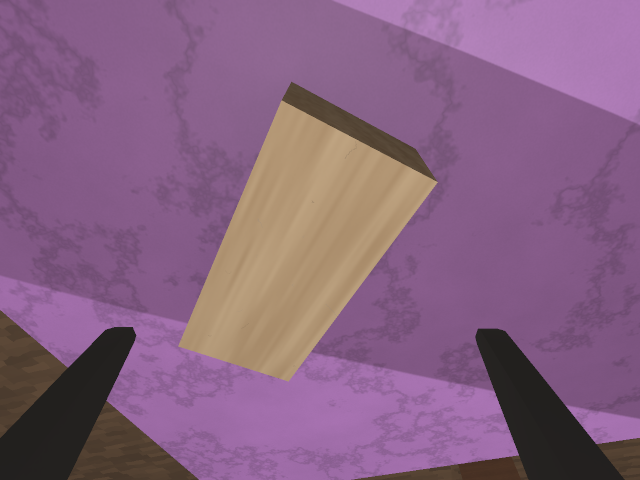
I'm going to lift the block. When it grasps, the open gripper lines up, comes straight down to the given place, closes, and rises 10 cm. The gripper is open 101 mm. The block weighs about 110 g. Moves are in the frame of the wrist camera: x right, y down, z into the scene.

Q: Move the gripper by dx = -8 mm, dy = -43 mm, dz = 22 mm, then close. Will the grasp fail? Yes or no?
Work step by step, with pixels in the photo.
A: Open fingertips: (144, 196) and (425, 195)
Their height above the table: 19 mm
Way in: clear.
The fingers overlap it by 13 mm from their tips.
Width at the pads: 58 mm
Once gripped, the pads press on it about 20° from head-on.
Weight: about 110 g
Center of mass: (289, 253), 30 mm horizontally from the middle of where it's gripped
The pads can hold that.
Answer: No

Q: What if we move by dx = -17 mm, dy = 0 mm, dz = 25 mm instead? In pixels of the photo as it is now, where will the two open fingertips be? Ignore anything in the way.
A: (124, 313) and (399, 314)

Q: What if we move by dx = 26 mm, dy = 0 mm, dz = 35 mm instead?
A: (246, 308) and (502, 308)

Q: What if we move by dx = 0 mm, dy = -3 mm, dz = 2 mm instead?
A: (138, 318) and (473, 319)

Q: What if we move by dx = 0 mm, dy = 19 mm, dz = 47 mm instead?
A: (192, 345) and (426, 346)

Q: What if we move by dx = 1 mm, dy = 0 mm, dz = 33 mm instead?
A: (181, 309) and (440, 309)

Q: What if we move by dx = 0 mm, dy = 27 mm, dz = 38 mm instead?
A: (184, 373) and (433, 374)

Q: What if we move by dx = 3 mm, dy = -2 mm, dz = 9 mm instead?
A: (158, 317) and (471, 318)
